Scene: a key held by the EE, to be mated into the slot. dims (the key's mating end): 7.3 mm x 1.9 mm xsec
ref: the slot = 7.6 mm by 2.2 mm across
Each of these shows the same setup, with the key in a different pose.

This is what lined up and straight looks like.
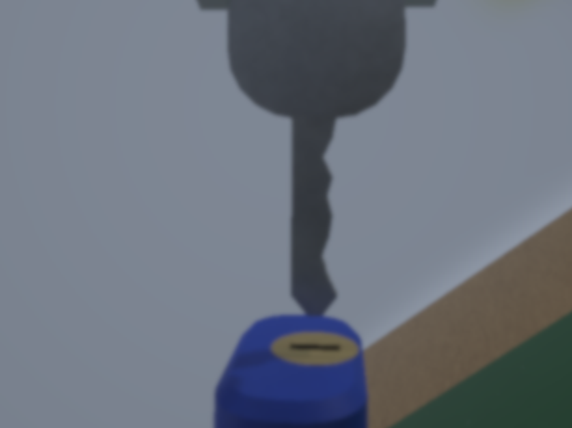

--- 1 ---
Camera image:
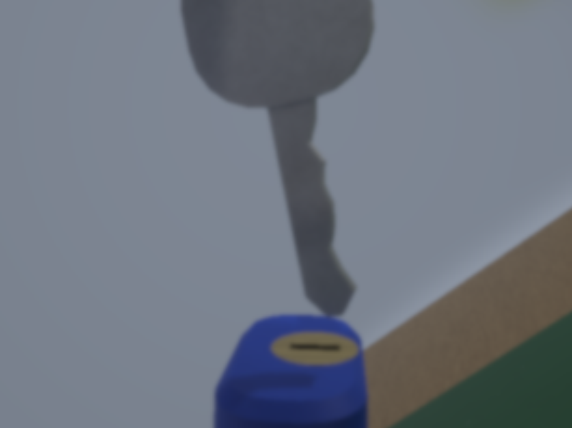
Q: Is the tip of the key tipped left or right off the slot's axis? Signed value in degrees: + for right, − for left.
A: +12

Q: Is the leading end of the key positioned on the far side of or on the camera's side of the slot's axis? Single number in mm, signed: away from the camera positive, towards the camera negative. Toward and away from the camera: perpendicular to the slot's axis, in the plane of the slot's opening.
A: -8.1
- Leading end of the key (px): [336, 313]
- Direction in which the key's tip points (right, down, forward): [0.20, 0.98, -0.07]
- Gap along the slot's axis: 7.6 mm

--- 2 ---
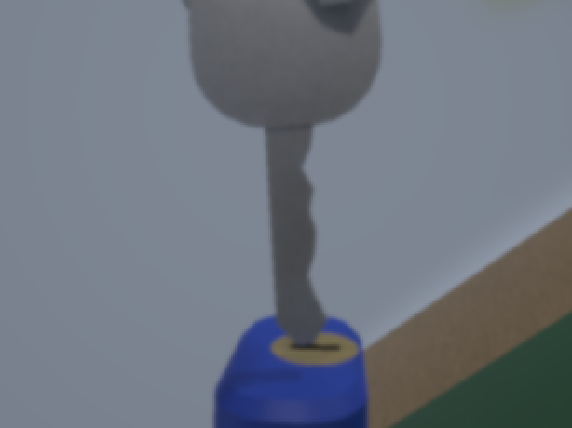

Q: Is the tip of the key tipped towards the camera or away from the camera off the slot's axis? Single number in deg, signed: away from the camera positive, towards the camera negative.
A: -2

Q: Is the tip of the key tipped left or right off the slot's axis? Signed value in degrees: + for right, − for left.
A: +4

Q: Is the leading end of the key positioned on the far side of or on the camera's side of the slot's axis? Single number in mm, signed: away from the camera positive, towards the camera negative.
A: -8.1
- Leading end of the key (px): [304, 342]
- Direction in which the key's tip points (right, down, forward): [0.07, 0.99, -0.11]
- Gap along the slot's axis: 3.6 mm

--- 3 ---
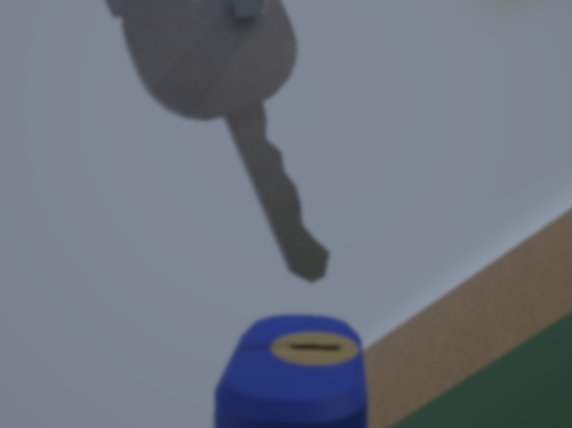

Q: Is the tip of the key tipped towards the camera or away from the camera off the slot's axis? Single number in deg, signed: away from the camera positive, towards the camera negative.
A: -3

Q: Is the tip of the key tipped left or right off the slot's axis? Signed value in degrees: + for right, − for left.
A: +24

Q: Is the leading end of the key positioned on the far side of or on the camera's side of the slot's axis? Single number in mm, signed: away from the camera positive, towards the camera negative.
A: +3.6
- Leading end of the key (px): [317, 279]
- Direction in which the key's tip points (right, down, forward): [0.40, 0.91, -0.12]
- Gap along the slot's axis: 9.3 mm

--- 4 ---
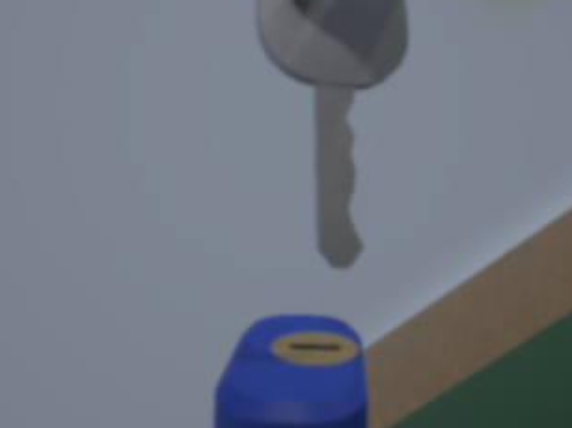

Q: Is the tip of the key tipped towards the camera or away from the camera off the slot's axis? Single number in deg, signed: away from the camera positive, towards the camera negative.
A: -16

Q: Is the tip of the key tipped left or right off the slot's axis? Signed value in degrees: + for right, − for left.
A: +1

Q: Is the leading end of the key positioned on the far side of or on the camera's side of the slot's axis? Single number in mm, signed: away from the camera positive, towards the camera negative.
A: -0.2
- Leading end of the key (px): [341, 268]
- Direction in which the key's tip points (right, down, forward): [0.00, 0.94, -0.34]
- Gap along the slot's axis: 12.0 mm

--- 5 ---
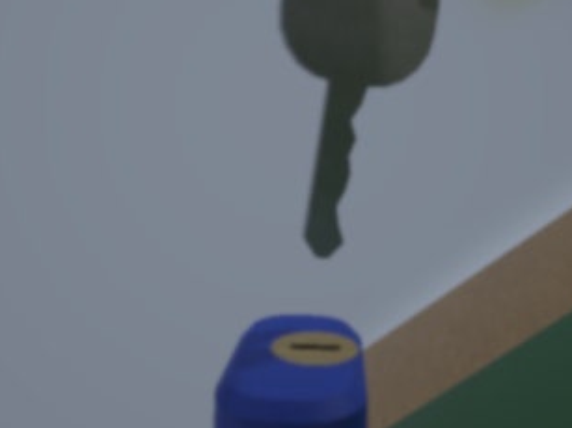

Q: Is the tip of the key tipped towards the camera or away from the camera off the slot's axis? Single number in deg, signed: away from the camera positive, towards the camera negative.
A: +4

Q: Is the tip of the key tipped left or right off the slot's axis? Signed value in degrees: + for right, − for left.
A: -9

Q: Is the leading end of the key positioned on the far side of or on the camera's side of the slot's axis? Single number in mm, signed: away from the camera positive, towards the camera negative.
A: +10.2
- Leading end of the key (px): [320, 256]
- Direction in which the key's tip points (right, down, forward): [-0.16, 0.99, 0.01]
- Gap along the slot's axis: 11.5 mm

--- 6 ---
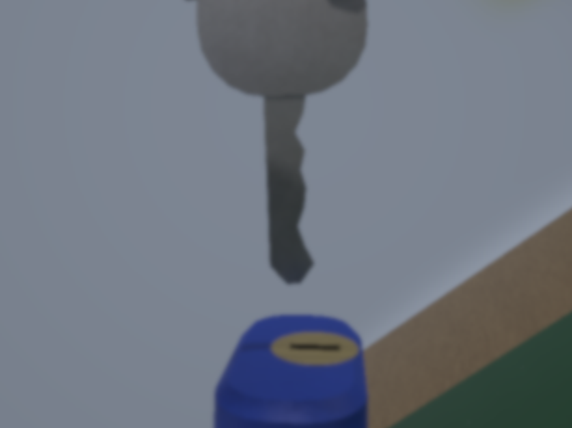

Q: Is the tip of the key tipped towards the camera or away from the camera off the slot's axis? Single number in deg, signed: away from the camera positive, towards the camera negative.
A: 0

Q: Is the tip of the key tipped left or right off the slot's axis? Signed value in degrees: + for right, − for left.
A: +3

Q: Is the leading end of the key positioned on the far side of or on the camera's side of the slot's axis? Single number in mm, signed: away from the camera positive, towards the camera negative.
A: +3.5
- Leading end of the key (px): [293, 282]
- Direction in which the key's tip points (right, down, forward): [0.04, 1.00, -0.07]
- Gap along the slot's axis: 8.8 mm

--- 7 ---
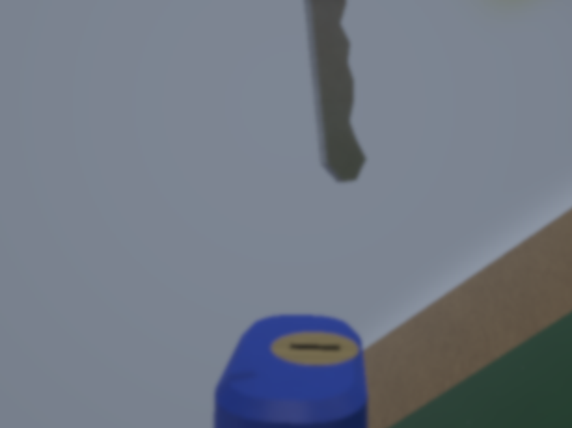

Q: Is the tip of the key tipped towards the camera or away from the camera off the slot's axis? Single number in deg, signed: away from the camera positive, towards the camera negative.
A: 0

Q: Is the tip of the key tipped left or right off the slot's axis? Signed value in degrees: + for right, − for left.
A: +6

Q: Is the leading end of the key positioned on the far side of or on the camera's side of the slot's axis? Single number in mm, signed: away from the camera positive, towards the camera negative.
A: -2.4
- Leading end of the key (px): [346, 181]
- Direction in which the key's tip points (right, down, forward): [0.10, 0.99, -0.07]
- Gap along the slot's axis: 25.4 mm
